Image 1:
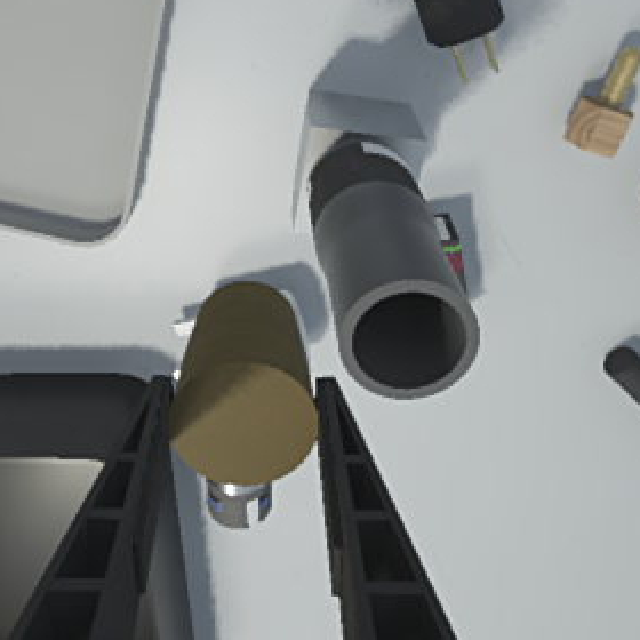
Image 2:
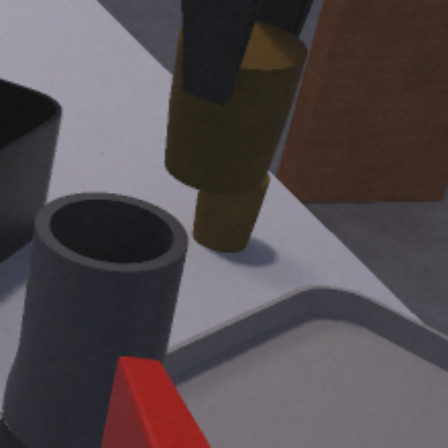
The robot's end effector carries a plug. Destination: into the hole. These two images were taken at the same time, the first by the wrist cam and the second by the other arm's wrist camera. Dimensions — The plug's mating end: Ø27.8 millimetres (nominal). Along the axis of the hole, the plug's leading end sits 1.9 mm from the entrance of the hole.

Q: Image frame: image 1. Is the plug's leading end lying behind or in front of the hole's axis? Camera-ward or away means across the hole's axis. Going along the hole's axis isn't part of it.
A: in front
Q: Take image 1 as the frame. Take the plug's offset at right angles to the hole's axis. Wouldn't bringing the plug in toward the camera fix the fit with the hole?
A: No
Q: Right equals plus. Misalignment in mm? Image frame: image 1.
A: -39 mm
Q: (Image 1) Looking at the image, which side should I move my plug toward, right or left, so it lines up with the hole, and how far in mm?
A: Right, 39 mm
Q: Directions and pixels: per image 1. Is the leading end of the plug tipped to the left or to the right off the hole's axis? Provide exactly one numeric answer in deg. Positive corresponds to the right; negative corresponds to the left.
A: 0
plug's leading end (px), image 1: (246, 325)
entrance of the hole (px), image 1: (409, 341)
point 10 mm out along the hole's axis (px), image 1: (417, 368)
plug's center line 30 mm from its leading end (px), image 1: (243, 411)
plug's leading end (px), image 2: (214, 169)
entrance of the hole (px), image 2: (111, 230)
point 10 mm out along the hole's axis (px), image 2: (117, 192)
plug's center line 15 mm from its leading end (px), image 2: (226, 115)
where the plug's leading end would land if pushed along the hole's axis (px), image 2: (212, 176)
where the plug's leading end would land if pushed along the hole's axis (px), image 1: (246, 320)
